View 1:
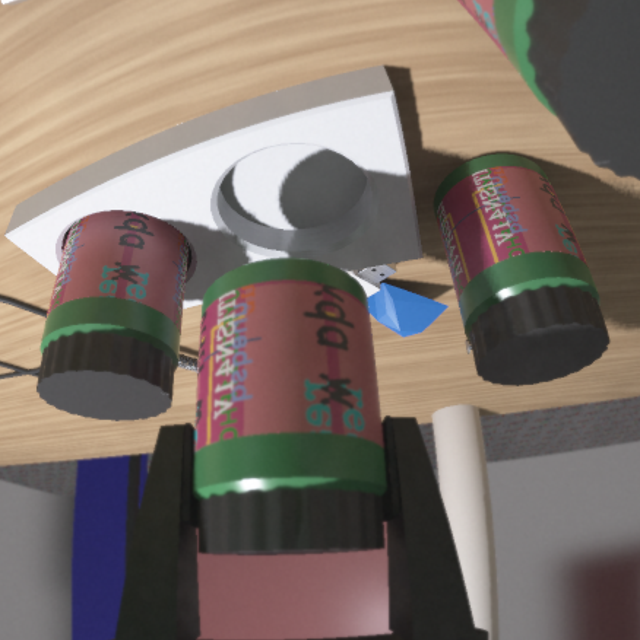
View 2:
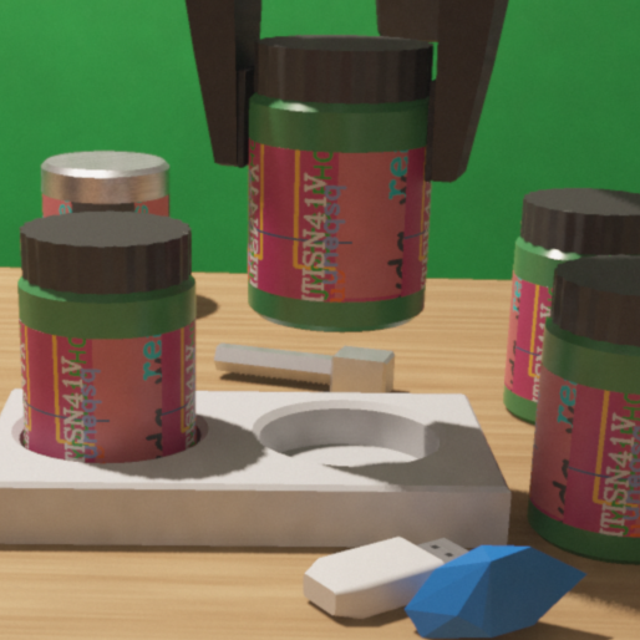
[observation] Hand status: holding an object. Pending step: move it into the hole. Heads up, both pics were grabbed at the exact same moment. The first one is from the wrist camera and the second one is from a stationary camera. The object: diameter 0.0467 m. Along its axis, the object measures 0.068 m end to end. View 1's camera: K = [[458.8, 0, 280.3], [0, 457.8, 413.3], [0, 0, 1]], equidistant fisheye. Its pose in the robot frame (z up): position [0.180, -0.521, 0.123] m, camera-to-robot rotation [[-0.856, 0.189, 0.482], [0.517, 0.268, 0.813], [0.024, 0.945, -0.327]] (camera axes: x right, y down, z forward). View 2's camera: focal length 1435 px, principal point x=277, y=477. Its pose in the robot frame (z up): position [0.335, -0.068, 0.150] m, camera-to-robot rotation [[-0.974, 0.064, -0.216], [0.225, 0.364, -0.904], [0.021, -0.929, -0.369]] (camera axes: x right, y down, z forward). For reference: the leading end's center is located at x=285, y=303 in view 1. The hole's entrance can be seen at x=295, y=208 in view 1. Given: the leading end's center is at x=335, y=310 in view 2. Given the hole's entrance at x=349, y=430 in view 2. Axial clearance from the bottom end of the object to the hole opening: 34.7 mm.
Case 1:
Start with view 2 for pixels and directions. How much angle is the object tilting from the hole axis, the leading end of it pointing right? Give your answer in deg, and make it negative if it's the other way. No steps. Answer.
0

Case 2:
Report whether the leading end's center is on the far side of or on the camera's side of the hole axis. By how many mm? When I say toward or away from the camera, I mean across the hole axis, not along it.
2.4 mm to the camera's side

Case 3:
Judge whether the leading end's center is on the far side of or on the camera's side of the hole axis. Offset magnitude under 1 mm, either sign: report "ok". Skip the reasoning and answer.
Camera's side
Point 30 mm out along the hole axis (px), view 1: x=299, y=282
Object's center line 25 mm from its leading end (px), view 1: x=287, y=384
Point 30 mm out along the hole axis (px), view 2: x=353, y=325
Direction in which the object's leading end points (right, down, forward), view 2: [-0.02, 0.93, 0.37]
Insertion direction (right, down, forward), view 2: [-0.02, 0.93, 0.37]
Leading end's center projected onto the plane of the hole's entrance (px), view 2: x=331, y=433
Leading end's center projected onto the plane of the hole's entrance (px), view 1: x=281, y=216
